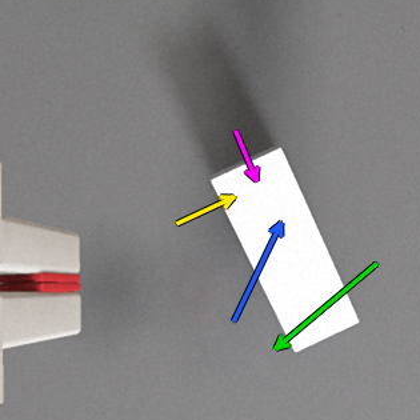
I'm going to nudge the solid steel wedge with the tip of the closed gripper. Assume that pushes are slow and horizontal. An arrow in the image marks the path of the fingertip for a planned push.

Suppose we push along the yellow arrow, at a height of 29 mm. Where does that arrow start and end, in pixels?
From [177, 223] to [233, 197]

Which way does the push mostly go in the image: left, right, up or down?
right

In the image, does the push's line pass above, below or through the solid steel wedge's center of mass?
Above it

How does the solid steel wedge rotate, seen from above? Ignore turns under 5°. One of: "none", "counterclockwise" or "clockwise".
clockwise
